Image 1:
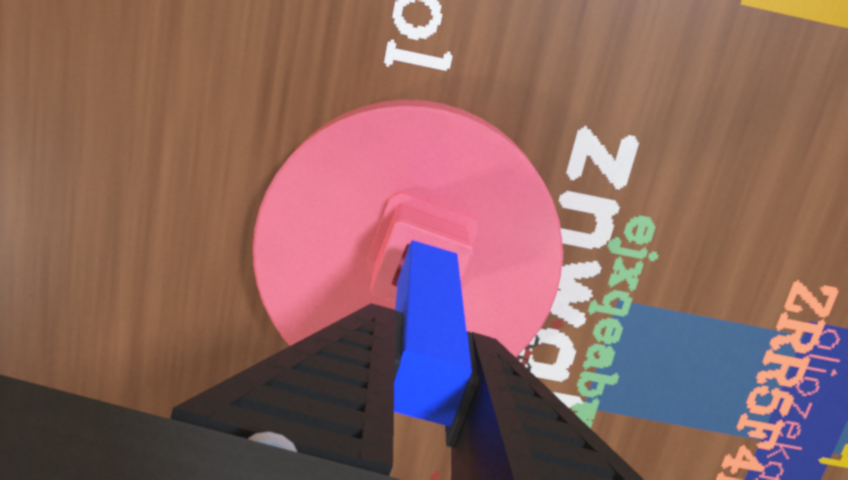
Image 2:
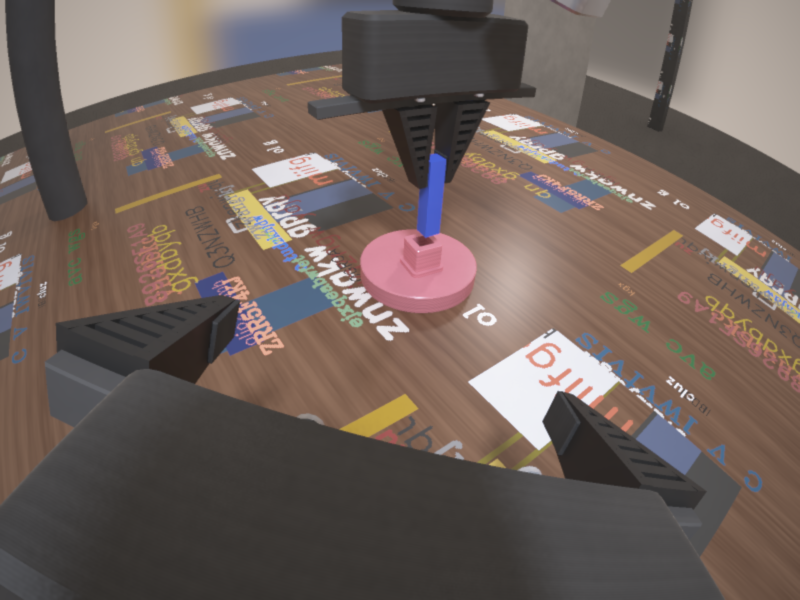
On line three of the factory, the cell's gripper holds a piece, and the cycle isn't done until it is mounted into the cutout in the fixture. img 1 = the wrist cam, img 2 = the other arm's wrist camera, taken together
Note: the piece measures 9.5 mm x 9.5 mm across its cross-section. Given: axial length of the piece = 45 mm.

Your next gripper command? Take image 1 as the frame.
Twist the piece 3 deg clockwise, as seen from its tail end. Move the piece 1.3 mm left and 4.0 mm away from the camera. Then guide it straight in.
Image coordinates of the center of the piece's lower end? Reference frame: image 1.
(427, 268)
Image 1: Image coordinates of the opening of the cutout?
(421, 271)
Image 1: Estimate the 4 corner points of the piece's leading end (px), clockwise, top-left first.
(411, 239), (458, 253), (443, 296), (397, 283)
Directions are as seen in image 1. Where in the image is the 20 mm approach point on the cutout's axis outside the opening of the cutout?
(420, 311)
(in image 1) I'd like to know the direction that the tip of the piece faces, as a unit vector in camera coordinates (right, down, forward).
[0.00, -0.32, 0.95]
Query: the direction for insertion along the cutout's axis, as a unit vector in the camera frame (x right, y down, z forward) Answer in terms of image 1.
[0.00, -0.32, 0.95]
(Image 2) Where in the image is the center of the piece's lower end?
(428, 231)
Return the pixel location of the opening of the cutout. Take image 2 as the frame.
(423, 240)
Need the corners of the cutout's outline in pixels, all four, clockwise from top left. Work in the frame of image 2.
(411, 238), (426, 234), (434, 243), (419, 246)
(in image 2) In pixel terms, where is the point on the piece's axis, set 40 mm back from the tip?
(433, 167)
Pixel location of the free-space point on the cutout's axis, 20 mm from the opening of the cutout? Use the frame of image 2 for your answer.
(425, 211)
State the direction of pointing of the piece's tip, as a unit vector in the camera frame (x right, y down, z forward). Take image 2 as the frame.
[-0.03, 0.76, 0.65]
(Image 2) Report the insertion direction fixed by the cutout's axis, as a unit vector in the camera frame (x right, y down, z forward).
[-0.04, 0.76, 0.65]
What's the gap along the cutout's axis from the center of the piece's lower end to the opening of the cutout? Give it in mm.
8.7 mm
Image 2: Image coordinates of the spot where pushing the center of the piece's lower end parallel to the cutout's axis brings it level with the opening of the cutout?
(427, 244)
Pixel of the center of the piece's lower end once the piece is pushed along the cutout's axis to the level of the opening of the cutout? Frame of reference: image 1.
(427, 253)
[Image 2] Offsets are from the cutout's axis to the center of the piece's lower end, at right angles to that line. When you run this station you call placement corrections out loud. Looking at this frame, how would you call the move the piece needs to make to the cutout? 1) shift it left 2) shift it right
1
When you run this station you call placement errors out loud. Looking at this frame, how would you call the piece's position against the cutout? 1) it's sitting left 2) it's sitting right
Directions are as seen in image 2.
2
